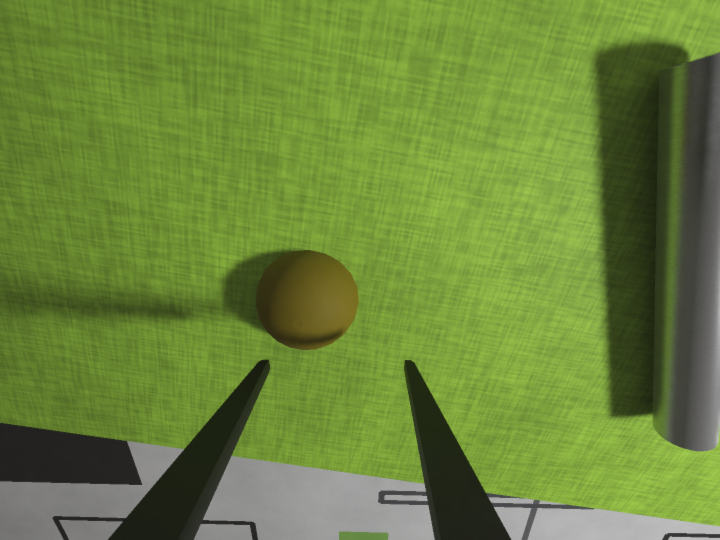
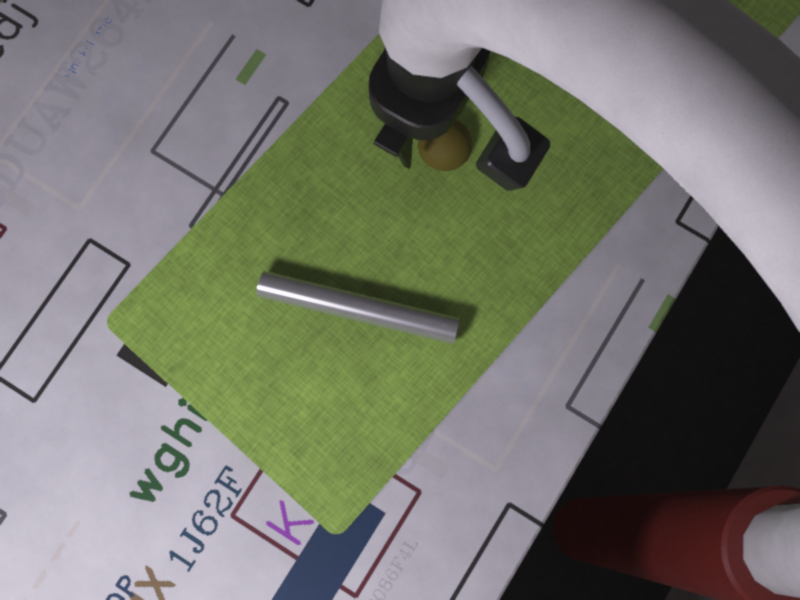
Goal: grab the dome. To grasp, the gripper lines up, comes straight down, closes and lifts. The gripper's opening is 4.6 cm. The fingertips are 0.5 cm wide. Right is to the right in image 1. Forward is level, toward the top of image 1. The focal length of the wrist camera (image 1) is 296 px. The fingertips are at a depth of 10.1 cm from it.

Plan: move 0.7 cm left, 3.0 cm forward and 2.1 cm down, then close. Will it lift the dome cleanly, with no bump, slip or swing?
No
